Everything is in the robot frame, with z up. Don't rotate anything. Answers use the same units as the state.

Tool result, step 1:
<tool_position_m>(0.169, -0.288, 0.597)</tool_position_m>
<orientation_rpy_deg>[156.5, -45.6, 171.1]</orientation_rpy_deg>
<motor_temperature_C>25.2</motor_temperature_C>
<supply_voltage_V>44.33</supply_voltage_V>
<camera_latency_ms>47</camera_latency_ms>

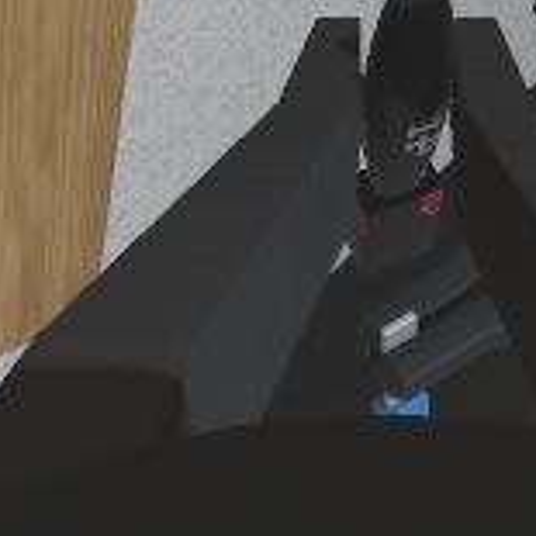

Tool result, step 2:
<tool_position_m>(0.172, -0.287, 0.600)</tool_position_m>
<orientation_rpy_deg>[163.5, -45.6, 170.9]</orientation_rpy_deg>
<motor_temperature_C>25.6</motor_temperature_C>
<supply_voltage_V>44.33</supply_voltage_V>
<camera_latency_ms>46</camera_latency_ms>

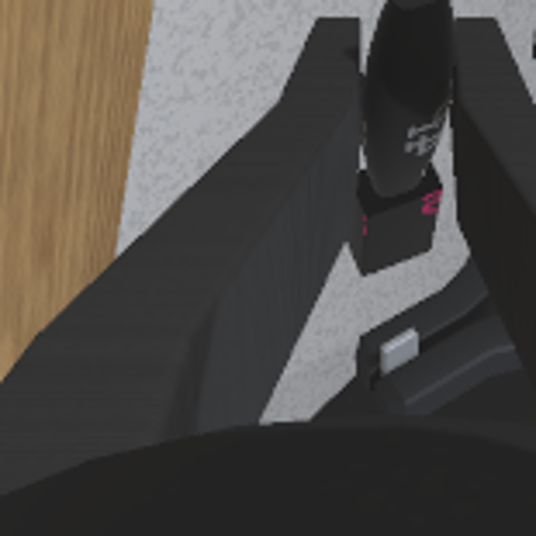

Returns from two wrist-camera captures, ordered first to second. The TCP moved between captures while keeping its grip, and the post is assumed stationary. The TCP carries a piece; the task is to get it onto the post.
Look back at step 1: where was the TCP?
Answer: (0.169, -0.288, 0.597)

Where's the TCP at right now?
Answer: (0.172, -0.287, 0.600)

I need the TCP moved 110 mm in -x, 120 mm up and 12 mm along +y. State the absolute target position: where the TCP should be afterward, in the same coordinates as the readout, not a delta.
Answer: (0.062, -0.275, 0.720)
